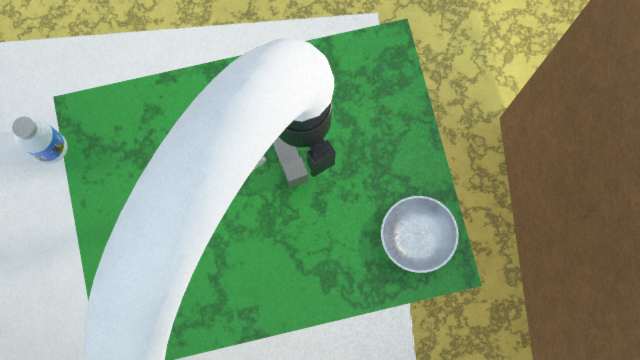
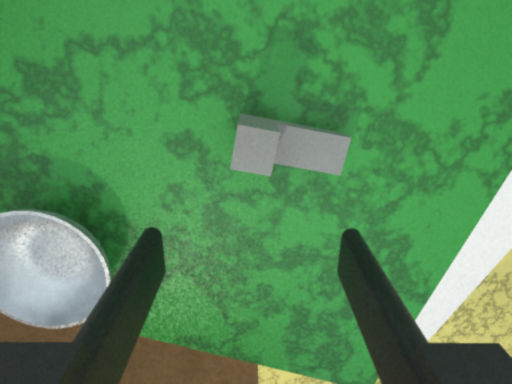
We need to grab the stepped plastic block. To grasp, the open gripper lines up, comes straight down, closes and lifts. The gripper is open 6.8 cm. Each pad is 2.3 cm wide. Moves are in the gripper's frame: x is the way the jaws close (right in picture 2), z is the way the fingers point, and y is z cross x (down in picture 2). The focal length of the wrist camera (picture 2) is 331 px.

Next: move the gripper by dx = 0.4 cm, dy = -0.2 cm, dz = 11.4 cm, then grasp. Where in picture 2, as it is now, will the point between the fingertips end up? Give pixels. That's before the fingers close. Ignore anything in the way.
[257, 163]

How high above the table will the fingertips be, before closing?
2.9 cm

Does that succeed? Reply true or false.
true

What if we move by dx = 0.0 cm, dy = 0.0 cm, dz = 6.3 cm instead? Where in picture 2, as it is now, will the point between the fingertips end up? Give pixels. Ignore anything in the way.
[252, 192]

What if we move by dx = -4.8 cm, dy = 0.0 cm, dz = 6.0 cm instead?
[167, 193]

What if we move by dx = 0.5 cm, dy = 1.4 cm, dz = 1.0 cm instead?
[263, 266]

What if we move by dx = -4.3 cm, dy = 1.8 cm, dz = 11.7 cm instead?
[194, 188]

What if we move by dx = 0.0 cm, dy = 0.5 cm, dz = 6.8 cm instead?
[252, 197]

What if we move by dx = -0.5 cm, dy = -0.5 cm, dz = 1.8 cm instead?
[241, 219]

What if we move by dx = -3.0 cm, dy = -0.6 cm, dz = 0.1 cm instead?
[174, 235]

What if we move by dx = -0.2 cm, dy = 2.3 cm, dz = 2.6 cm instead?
[247, 263]
